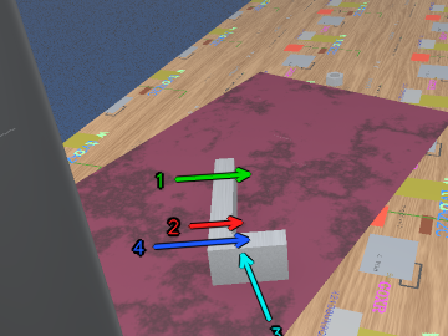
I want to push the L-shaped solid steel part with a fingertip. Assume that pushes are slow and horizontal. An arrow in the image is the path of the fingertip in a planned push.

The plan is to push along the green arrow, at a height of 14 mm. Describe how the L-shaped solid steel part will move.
It slides, and turns clockwise by about 15° (seen from above).
